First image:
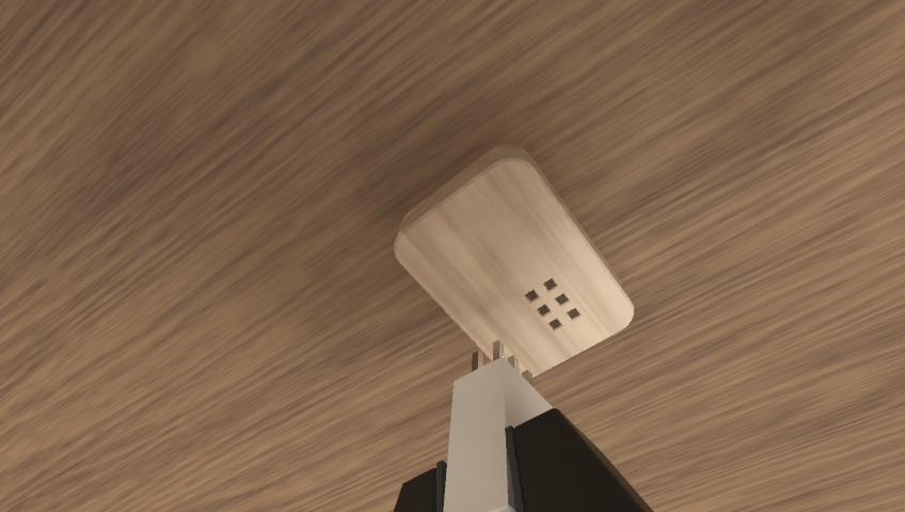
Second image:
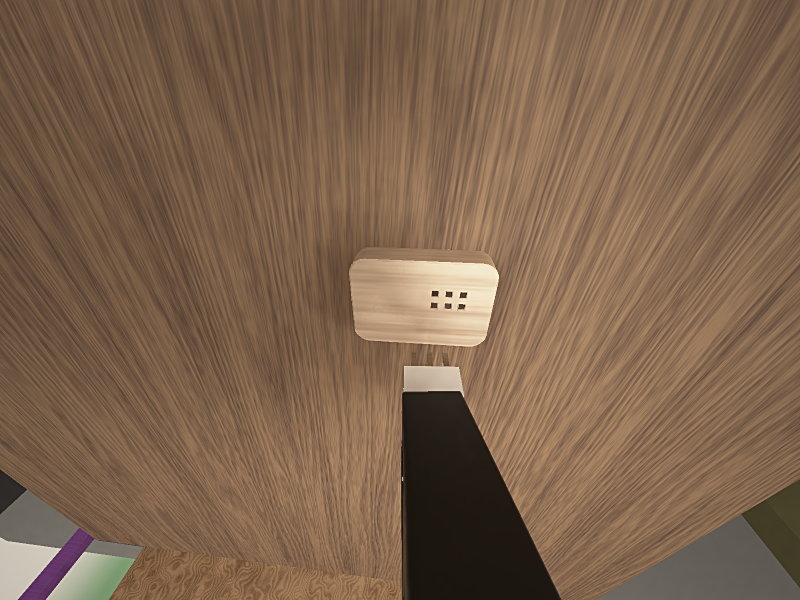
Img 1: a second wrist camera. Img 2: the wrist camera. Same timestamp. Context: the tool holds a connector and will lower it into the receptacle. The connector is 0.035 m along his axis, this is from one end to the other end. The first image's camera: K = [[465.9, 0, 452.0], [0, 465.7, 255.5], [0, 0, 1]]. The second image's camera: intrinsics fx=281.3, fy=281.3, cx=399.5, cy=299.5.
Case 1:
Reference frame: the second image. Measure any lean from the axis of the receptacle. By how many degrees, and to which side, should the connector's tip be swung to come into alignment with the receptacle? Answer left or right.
2.9 degrees, right
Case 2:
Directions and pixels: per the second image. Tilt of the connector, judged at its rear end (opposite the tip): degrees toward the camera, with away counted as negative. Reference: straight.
-4.6°
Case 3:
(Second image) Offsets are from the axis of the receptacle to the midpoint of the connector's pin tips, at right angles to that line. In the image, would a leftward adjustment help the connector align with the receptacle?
No
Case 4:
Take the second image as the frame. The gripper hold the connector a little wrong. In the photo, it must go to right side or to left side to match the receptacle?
Right side
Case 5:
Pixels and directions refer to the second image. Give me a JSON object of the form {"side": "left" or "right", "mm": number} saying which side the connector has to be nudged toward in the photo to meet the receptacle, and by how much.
{"side": "right", "mm": 7.8}
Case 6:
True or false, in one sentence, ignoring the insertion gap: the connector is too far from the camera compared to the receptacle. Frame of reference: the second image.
True, it is too far from the camera.
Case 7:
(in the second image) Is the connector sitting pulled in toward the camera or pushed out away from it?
Pushed out away from the camera, 10.2 mm.
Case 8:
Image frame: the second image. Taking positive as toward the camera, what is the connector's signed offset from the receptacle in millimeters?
-10.2 mm
